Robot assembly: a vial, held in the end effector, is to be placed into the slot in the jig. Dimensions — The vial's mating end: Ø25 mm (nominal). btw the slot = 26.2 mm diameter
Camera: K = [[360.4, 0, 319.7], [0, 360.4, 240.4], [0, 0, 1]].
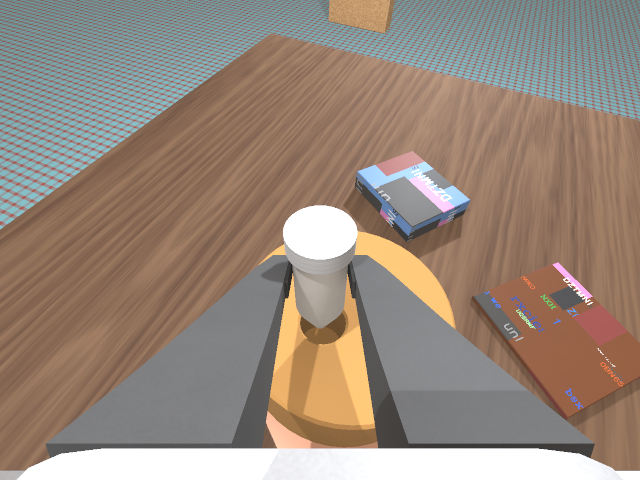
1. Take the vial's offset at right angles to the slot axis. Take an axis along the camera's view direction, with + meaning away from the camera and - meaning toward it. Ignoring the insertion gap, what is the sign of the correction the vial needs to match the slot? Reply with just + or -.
+

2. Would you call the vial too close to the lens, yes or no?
Yes

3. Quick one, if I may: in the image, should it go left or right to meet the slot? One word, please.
right

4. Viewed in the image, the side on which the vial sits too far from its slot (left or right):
Left

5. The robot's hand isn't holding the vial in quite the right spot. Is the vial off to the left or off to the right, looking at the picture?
It's off to the left.

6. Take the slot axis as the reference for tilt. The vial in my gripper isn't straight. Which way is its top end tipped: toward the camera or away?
Away from the camera.

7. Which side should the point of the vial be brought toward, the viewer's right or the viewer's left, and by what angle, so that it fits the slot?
The viewer's left, 3°
